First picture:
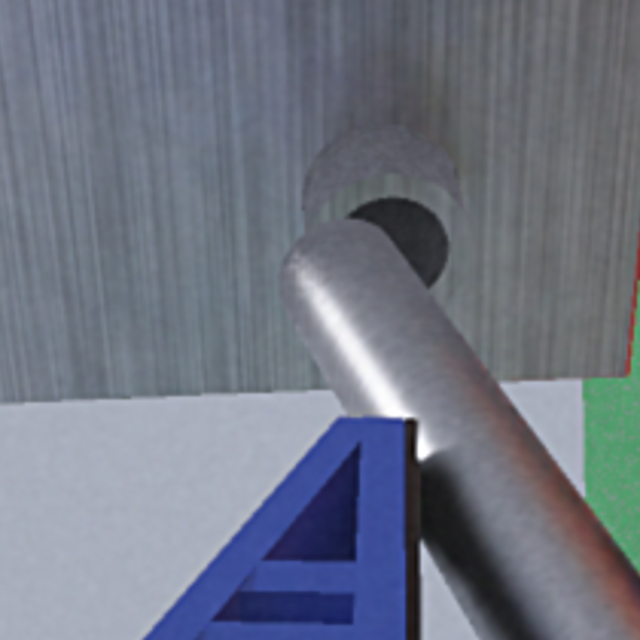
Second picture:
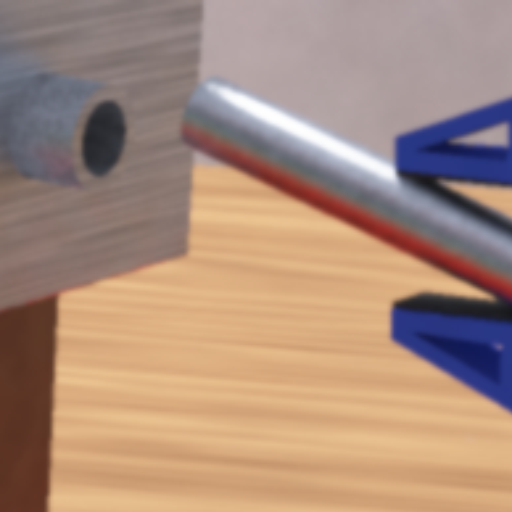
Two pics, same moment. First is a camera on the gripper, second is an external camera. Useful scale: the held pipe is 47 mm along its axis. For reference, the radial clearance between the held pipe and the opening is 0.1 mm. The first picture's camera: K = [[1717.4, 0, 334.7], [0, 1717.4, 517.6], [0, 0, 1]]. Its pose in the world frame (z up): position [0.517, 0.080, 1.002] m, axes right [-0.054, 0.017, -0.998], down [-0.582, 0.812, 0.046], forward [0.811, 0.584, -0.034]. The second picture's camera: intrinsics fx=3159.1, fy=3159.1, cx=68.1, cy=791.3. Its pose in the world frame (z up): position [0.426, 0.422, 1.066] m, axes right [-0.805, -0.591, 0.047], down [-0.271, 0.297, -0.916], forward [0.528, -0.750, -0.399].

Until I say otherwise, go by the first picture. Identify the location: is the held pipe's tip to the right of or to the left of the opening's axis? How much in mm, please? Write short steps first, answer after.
Tip at (339,277), opening at (390,251)
Gap along the axis ≈ 10.5 mm
Pushed straight in, it lands at (330,206)
Its miss has a component of 52.2 px to the left
Scale that way ≈ 14.21 px/mm
Offset = 52.2 / 14.21 = 3.7 mm
So: 3.7 mm left
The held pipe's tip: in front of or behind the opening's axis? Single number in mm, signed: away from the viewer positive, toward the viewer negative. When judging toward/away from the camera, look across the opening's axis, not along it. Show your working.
The first picture: tip at (339,277), opening at (390,251)
The second picture: tip at (203,111), opening at (104,138)
Let g be the gap along the axis, d the offset away from the first picture's camera, and s the offset to the right in the first picture
s ≈ -3.7 mm
In the first picture it looks 1.0 mm out along the axis: 0.46 g + 0.89 d + 0.03 s = 1.0
In the second picture it looks 10.1 mm out along the axis: 0.83 g - 0.52 d + 0.21 s = 10.1
Solving: g = 10.5 mm, d = -4.2 mm
So: -4.2
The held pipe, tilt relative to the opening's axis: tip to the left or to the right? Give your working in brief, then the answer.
Tip at (339,277)
30 mm back along its center line: (509,533)
If it were straight, that would be at (372,554)
The difference has a component of 138.9 px to the right
At about 19.69 px/mm, that's 138.9 / 19.69 = 7.1 mm
Its rear end leans asin(7.1 / 30) = 14° that way, so its tip points to the left
So: left
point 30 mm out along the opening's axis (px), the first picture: (432,492)
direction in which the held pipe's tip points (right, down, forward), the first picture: [-0.29, -0.55, 0.79]
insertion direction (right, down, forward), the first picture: [-0.05, -0.58, 0.81]
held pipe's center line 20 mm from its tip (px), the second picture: (352,184)
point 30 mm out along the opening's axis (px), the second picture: (334,184)
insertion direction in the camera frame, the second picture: [-0.81, -0.27, 0.53]
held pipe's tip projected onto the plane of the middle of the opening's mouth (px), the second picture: (125,96)
